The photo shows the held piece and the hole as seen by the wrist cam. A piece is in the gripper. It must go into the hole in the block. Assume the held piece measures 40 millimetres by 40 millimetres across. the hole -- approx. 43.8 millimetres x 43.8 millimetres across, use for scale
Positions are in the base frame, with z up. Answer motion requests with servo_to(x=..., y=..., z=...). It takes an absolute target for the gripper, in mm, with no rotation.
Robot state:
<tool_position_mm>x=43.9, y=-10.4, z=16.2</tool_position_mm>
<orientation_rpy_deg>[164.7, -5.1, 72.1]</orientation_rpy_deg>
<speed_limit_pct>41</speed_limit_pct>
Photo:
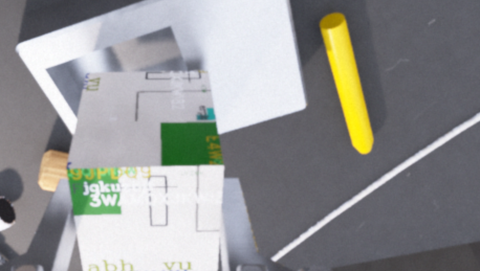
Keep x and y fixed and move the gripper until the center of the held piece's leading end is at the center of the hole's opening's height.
servo_to(x=43.9, y=-10.4, z=10.4)
